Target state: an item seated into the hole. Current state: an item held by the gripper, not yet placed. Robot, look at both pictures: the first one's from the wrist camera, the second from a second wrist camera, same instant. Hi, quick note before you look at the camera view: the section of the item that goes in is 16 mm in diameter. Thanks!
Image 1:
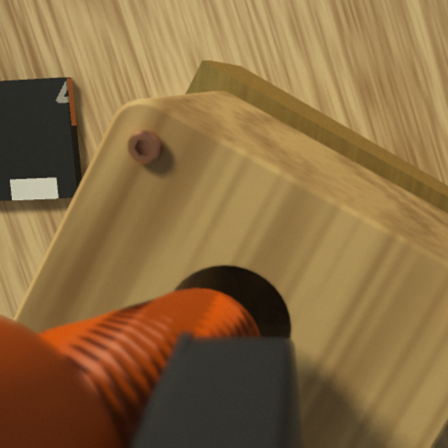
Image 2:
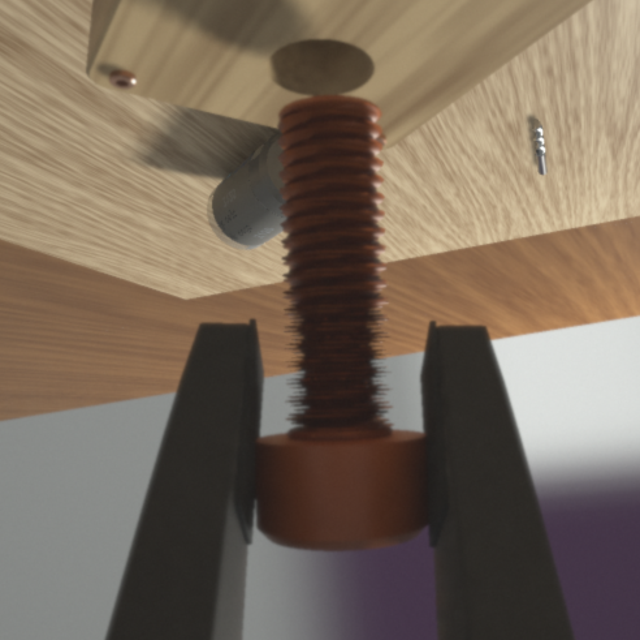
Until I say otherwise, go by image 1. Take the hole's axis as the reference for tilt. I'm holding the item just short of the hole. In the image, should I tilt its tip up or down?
Up
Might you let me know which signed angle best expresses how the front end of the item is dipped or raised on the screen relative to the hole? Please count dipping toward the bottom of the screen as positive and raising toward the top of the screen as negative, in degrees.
+10°
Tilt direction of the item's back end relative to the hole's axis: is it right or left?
Left
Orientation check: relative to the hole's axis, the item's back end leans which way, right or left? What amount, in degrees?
Left, 2°
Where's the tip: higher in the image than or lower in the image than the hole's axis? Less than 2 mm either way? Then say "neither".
neither
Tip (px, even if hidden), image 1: (200,351)
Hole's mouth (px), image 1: (227,326)
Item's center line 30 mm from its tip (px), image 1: (77,421)
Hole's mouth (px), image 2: (320,69)
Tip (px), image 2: (329,111)
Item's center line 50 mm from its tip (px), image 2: (340,447)
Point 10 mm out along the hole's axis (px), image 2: (320,128)
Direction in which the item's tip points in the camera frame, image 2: [-0.03, -0.99, 0.11]
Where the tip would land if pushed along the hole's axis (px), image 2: (329,67)
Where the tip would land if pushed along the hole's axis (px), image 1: (217,330)
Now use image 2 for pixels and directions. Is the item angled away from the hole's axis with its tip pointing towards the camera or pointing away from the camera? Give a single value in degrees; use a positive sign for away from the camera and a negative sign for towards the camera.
-10
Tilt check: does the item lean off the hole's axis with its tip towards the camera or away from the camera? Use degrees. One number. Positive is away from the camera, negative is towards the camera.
-10
